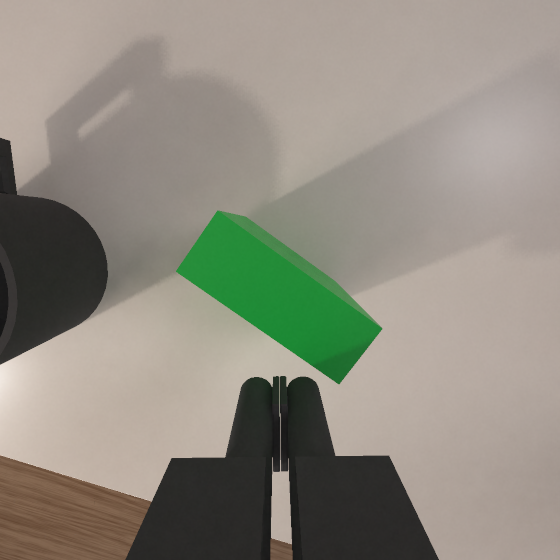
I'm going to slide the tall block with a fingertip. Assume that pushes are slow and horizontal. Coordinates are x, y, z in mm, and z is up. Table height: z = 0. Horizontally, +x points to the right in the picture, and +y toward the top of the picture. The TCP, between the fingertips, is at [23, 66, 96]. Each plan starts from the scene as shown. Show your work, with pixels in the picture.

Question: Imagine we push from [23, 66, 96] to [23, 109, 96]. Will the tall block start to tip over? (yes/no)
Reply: Center of mass: [279, 277]
Path: [279, 405] to [278, 292]
The push is 96 mm up, and the edge of the base is 14 mm past the center of mass.
Tipping takes table friction over about 0.1, and most tables have more.
Answer: yes

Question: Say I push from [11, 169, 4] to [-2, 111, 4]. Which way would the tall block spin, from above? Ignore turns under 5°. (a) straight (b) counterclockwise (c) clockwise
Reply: Center of mass: [279, 277]
Path: [257, 160] to [236, 261]
Looking along the push, its line passes 26 mm right of the center of mass.
Pushing on the right turns it counterclockwise.
Answer: b

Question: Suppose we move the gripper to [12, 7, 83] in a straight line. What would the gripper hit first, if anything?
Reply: Path of the gripper's tip: [279, 405] to [252, 519]
Height above the table: 96 mm to 83 mm
Nothing is in the way.
Answer: Nothing

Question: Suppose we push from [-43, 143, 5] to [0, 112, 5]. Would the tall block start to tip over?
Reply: Center of mass: [279, 277]
Path: [163, 206] to [239, 260]
The push is 5 mm up, and the edge of the base is 34 mm past the center of mass.
Tipping takes table friction over about 6.8, and most tables have less.
Answer: No.

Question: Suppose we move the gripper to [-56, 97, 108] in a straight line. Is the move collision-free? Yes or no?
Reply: Path of the gripper's tip: [279, 405] to [41, 335]
Height above the table: 96 mm to 108 mm
Nothing is in the way.
Answer: Yes
